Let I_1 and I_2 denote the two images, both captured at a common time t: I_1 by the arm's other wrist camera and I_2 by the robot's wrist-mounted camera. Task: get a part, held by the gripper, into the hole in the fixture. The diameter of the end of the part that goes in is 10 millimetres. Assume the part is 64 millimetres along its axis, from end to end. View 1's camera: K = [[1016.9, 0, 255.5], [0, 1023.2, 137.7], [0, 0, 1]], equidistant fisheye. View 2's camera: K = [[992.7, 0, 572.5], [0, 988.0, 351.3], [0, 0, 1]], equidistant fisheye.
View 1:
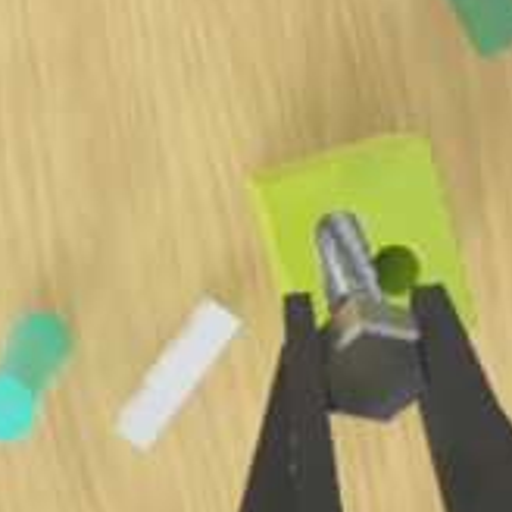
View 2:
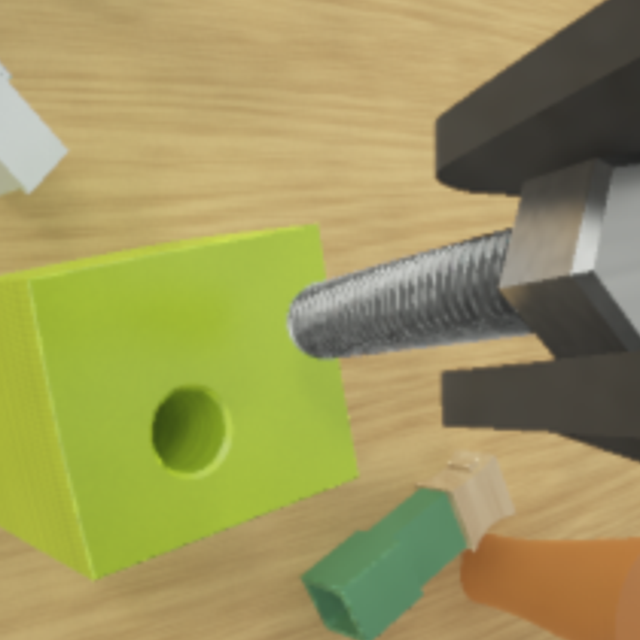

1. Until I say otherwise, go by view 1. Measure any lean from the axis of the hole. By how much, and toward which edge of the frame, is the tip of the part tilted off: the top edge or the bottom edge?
13° toward the top edge
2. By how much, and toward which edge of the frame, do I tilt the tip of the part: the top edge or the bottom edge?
13° toward the bottom edge
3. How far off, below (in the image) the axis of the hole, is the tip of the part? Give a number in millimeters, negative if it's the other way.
-10.1
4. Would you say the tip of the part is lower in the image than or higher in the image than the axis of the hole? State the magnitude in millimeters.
higher, 10.1 mm
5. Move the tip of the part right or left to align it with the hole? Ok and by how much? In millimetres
right, 15.5 mm
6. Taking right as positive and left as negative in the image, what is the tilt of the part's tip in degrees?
4°
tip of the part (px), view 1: (337, 231)
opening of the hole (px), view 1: (396, 270)
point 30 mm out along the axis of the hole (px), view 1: (431, 292)
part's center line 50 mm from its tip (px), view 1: (365, 336)
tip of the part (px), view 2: (320, 322)
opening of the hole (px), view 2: (191, 431)
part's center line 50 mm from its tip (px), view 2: (559, 273)
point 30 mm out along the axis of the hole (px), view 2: (325, 457)
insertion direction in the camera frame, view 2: [-0.77, -0.03, 0.63]
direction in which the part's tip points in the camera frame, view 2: [-0.62, 0.06, 0.79]
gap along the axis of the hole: 13.8 mm
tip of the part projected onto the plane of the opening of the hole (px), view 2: (262, 321)
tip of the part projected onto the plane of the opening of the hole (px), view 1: (327, 225)
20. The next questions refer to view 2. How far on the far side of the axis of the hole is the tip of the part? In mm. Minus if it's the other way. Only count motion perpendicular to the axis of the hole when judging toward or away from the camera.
9.6
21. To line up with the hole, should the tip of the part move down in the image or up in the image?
down
